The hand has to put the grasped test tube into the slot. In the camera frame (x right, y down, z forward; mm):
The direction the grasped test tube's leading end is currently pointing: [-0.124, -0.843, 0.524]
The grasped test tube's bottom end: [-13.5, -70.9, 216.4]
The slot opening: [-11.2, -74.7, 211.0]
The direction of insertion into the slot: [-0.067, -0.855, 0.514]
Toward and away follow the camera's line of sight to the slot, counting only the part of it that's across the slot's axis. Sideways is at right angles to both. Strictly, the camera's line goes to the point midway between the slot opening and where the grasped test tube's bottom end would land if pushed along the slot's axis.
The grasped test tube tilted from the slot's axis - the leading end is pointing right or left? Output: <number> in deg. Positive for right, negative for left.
-3
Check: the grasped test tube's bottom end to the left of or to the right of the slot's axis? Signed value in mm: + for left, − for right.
2.3
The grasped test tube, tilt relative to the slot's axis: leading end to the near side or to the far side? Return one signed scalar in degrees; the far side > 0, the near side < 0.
1
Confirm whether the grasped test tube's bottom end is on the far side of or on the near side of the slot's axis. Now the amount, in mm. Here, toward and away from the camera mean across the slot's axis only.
6.6 mm to the far side
